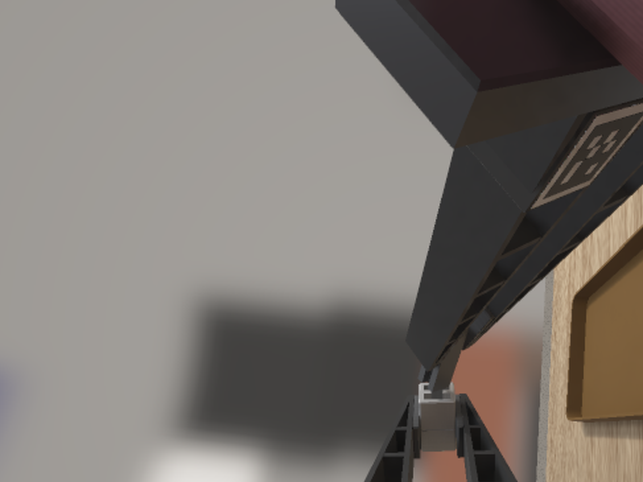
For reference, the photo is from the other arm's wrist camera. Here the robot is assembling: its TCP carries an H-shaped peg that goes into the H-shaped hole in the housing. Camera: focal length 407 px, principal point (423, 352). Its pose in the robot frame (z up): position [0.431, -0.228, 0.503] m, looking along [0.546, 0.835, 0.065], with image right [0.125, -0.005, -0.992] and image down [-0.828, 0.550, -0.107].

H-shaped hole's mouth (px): (436, 391)
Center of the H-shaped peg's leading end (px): (433, 383)
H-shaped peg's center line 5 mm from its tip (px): (436, 372)
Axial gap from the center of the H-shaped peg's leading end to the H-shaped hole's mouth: 3.2 mm
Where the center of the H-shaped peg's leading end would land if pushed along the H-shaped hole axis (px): (433, 390)

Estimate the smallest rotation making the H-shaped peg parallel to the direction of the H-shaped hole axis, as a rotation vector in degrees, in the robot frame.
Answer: [-14, -7, 2]

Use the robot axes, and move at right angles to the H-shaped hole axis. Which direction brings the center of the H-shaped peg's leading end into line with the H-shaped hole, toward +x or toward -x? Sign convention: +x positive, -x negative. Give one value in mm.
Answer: -0.8

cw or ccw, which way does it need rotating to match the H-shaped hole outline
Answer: cw

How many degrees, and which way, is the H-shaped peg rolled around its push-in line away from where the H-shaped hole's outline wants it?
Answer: 38.9° counterclockwise.

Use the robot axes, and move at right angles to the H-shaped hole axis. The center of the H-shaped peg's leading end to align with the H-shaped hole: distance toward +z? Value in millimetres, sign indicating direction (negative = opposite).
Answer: -1.4

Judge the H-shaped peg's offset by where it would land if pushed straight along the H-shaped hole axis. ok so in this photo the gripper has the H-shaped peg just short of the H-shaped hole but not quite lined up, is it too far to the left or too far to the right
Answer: too far to the left

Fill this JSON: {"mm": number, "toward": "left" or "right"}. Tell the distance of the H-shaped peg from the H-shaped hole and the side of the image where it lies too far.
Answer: {"mm": 1.2, "toward": "left"}

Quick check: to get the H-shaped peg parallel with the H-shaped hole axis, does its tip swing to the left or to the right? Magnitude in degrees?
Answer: 15.9° right

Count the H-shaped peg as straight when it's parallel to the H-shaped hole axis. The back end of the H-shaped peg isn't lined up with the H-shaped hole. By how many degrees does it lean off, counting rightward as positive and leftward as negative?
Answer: +15.9°

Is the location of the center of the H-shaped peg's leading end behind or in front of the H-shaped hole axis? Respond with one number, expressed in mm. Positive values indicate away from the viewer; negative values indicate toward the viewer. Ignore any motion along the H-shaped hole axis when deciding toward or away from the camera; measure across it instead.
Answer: 1.2

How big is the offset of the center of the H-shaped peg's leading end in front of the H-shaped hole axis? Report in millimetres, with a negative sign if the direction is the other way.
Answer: -1.2

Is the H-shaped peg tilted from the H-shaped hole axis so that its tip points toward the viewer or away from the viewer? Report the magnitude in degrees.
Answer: 3.4° away
